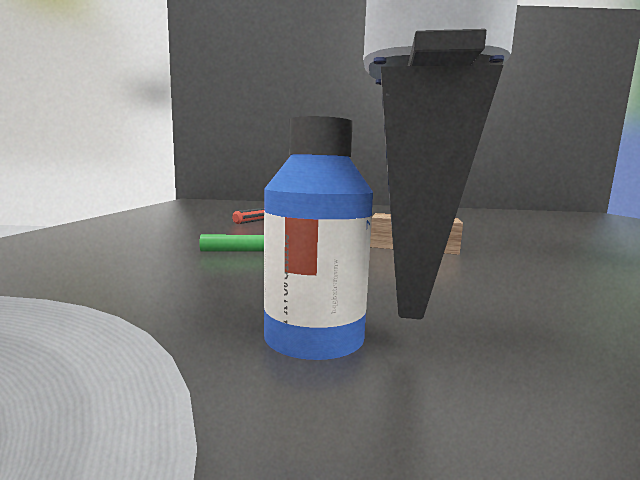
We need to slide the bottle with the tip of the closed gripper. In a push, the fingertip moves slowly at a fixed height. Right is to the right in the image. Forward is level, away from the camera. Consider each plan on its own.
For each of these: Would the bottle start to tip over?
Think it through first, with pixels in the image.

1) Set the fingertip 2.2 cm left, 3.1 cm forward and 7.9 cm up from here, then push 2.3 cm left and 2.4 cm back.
Center of mass: (317, 249)
Path: (364, 146) to (318, 141)
The push is 9.3 cm up, and the edge of the base is 2.5 cm past the center of mass.
Tipping takes table friction over about 0.3, and most tables have more.
Answer: Yes

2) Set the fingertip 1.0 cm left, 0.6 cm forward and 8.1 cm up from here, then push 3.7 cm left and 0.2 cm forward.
Center of mass: (317, 249)
Path: (398, 139) to (316, 137)
The push is 9.5 cm up, and the edge of the base is 2.5 cm past the center of mass.
Tipping takes table friction over about 0.3, and most tables have more.
Answer: Yes
